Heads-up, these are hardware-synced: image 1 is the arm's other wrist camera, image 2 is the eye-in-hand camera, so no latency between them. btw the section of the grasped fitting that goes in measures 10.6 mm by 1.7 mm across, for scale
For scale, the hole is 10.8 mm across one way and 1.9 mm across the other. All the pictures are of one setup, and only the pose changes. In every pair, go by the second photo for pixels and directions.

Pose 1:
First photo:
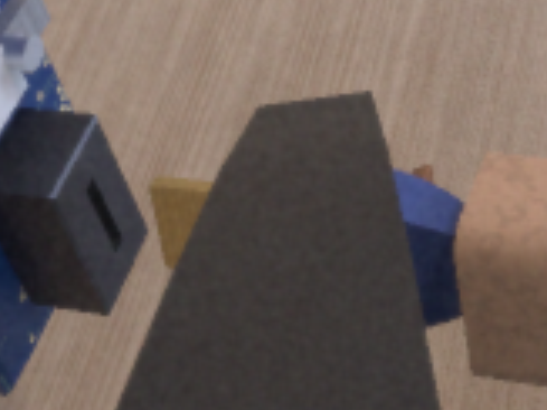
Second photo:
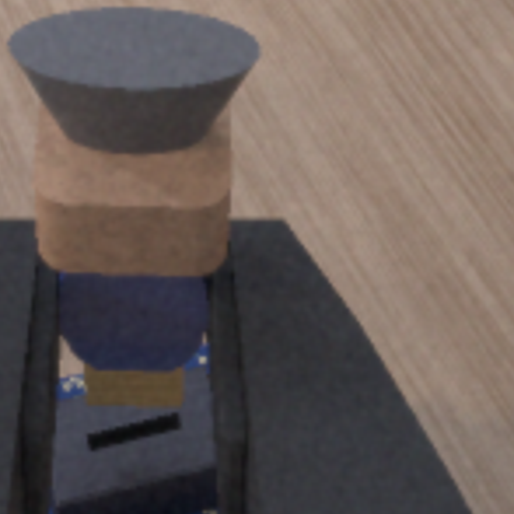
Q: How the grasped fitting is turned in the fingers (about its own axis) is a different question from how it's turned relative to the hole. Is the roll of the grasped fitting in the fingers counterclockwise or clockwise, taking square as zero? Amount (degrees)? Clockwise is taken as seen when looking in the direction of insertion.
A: 2° clockwise
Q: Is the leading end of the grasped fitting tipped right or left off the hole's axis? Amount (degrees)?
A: 0°
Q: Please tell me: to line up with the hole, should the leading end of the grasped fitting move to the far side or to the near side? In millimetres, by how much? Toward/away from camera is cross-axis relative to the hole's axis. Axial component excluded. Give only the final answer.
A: 0.1 mm to the near side

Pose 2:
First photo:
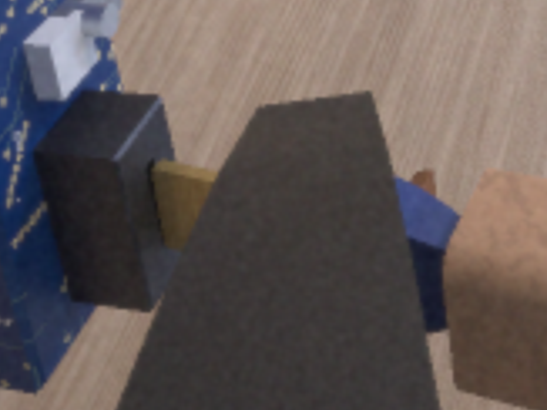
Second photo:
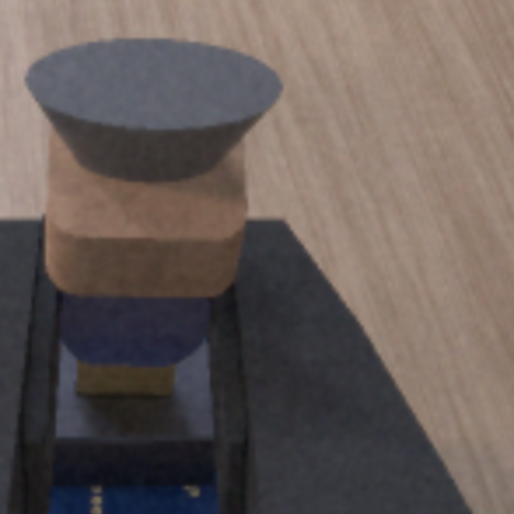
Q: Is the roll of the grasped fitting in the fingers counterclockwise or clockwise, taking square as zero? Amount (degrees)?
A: 0°
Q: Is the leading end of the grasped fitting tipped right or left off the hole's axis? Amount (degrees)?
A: 3° left
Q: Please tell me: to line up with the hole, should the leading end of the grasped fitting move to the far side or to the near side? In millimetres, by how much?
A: 0.0 mm

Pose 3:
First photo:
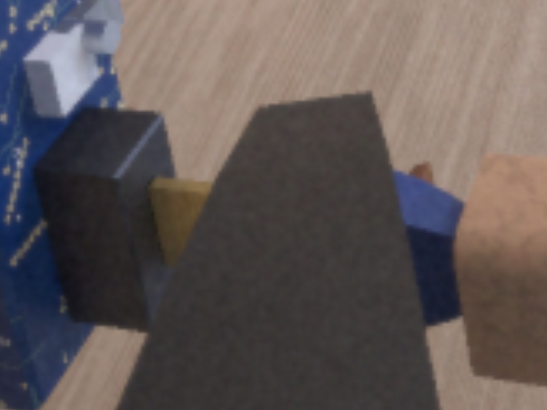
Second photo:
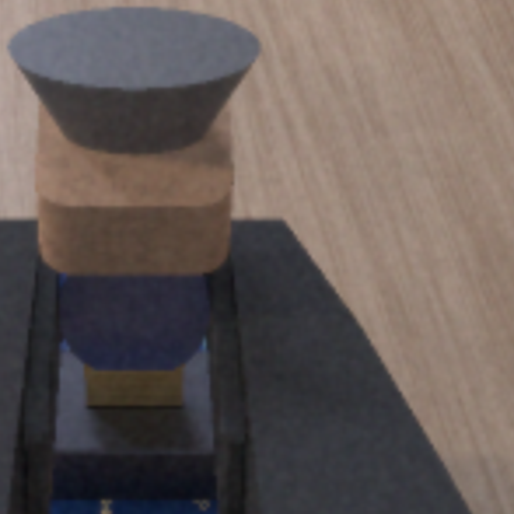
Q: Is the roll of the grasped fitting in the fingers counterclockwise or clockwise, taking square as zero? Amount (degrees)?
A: 0°
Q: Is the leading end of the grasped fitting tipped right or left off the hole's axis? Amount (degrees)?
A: 0°
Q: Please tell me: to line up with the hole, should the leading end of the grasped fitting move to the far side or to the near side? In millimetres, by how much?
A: 0.0 mm

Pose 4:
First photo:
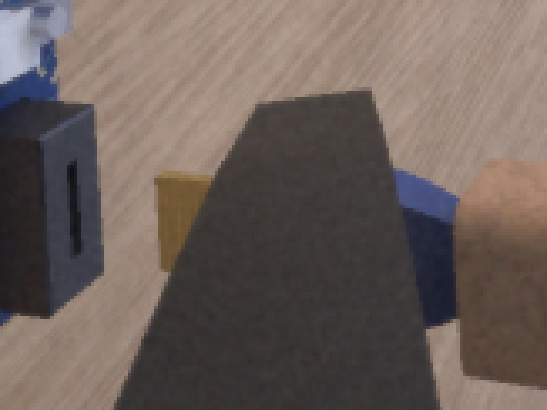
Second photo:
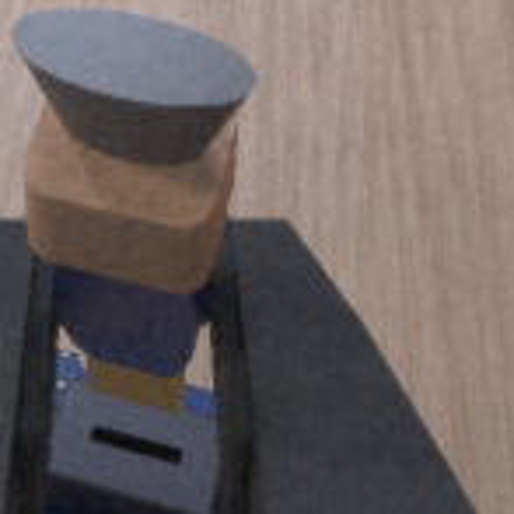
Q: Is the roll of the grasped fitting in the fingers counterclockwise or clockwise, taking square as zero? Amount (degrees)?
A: 16° clockwise
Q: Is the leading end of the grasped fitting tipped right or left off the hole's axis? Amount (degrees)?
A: 0°
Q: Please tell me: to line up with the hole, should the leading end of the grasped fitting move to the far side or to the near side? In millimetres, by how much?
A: 0.0 mm

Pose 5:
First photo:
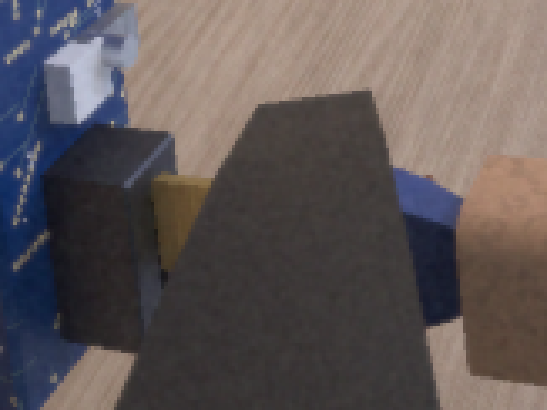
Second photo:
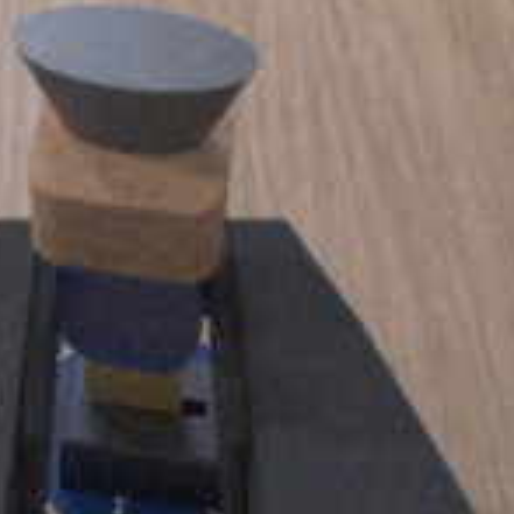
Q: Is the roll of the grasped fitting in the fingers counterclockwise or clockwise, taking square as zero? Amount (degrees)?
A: 9° clockwise
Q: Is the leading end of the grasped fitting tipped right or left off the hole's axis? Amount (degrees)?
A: 2° right

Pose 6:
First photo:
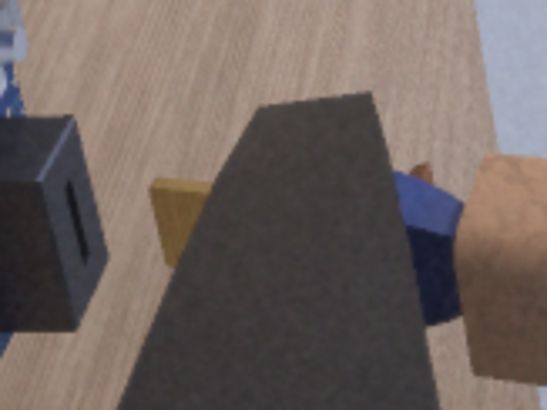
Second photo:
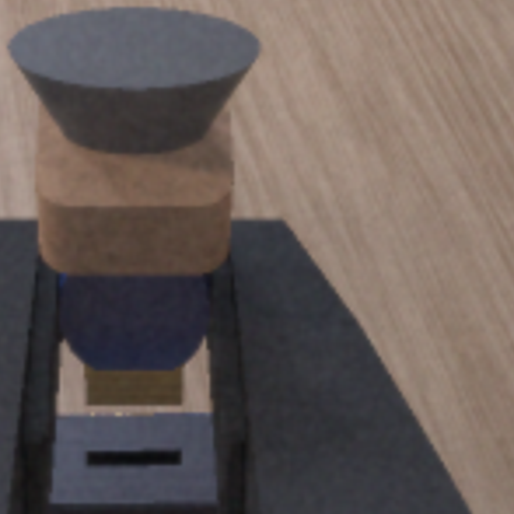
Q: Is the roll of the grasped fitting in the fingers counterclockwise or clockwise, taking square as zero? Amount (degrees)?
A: 0°
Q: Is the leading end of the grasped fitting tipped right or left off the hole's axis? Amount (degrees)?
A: 0°
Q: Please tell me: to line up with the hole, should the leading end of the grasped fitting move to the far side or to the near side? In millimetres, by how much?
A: 0.1 mm to the near side
